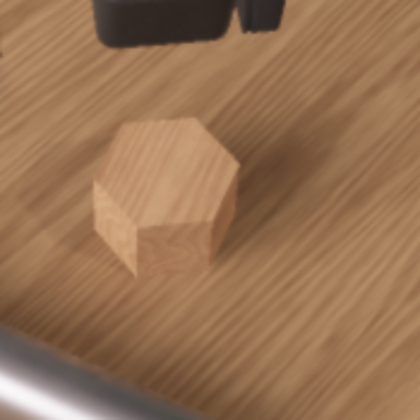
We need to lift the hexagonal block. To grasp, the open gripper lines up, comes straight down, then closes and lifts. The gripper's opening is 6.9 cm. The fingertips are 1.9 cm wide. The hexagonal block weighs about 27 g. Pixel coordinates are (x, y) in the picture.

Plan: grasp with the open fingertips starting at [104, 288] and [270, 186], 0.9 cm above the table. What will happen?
It's held firmly, and lifts cleanly.
